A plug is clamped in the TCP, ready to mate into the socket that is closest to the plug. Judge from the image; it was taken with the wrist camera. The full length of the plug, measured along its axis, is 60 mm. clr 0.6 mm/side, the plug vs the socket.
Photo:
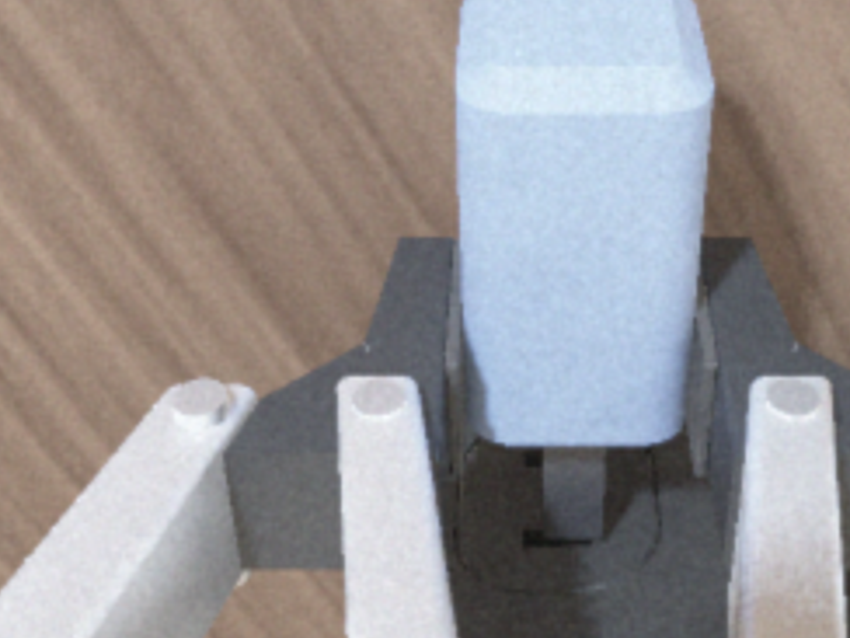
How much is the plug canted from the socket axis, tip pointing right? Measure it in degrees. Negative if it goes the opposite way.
-5
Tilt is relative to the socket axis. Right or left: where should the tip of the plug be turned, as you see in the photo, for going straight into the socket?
right
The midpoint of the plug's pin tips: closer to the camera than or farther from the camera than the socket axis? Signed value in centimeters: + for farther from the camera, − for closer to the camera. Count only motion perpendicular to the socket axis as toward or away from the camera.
-0.16
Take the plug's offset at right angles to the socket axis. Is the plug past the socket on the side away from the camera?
No
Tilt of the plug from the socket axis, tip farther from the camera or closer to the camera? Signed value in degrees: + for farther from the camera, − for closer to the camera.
5
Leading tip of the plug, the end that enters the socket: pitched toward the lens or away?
Away
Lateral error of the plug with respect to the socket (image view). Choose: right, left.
Right
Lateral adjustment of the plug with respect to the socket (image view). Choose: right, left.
Left
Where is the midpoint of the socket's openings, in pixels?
(556, 496)
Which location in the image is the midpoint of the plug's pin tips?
(570, 490)
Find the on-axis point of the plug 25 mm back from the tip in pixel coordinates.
(574, 319)
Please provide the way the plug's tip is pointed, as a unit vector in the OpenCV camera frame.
[0.00, 0.85, 0.52]
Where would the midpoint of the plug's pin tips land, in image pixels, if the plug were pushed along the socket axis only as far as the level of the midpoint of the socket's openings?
(571, 504)
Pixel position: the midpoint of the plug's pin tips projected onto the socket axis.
(555, 482)
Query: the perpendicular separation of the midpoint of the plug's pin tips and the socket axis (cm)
0.23
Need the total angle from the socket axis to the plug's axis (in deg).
7
